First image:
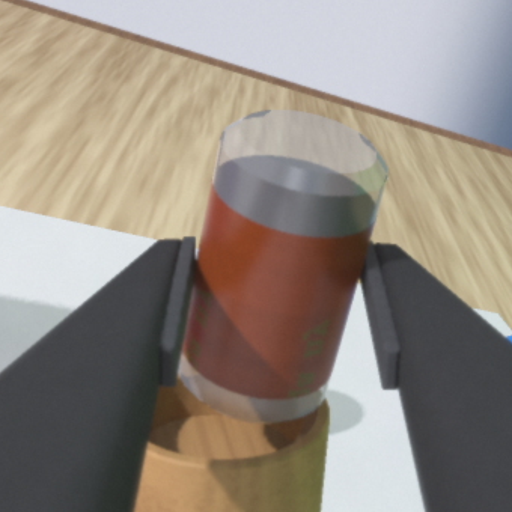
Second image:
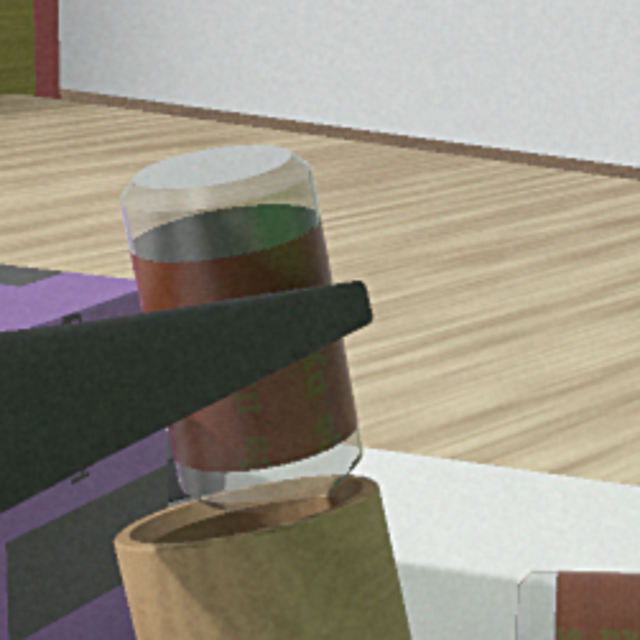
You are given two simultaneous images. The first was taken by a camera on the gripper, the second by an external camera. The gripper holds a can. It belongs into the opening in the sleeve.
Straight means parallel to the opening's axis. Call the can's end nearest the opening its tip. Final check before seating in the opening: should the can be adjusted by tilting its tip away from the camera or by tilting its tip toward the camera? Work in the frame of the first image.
It should be adjusted by tilting its tip 7° toward the camera.
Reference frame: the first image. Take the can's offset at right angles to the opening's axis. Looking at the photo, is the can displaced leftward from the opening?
No
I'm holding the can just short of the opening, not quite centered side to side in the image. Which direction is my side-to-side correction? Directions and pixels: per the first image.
Leftward.
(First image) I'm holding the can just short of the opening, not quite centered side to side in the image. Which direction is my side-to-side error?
Rightward.
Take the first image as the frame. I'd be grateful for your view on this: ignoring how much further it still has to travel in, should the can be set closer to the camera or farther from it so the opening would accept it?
closer
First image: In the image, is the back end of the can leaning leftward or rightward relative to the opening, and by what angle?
Rightward, 8°
